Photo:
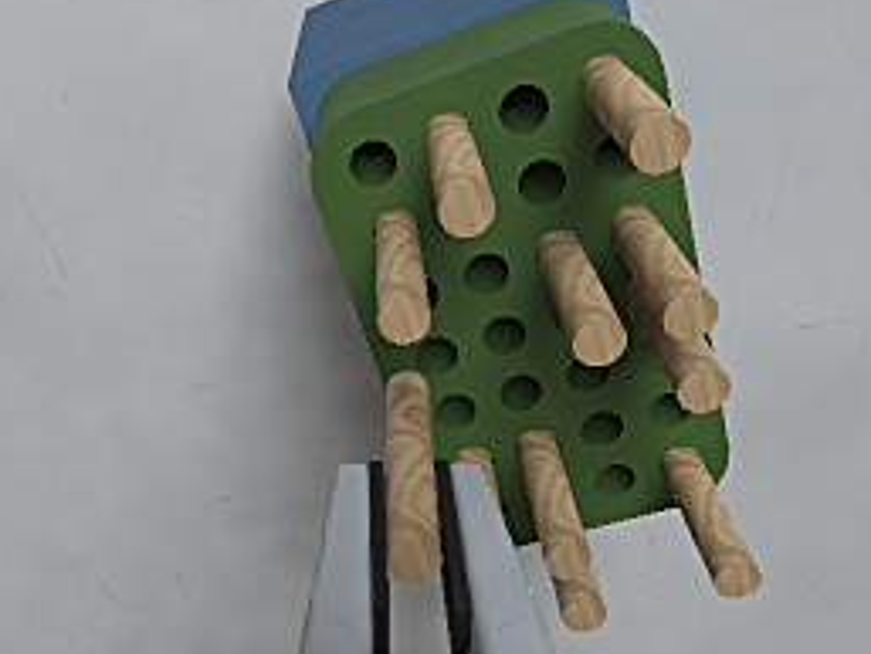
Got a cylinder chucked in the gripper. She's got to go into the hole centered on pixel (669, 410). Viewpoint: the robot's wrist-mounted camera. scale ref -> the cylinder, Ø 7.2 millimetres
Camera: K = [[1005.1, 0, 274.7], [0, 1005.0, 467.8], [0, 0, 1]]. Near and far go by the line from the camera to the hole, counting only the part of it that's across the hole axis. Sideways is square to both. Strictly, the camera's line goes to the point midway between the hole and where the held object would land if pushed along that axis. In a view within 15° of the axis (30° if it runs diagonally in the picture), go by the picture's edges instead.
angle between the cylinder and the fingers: 2 degrees
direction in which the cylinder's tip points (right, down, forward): [0.09, -0.51, 0.85]
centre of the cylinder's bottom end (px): [407, 389]
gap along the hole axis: 7.9 mm
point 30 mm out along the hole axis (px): [719, 507]
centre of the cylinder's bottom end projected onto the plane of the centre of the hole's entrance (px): [405, 368]
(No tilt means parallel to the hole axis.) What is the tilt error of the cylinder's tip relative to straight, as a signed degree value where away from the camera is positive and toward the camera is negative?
+3°
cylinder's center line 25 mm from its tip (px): [410, 462]
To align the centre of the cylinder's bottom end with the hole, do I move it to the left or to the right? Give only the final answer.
right
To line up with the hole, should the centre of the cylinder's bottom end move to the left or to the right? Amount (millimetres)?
41.8 mm right
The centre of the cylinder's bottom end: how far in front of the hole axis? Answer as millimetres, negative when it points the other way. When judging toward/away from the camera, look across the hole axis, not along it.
+24.8
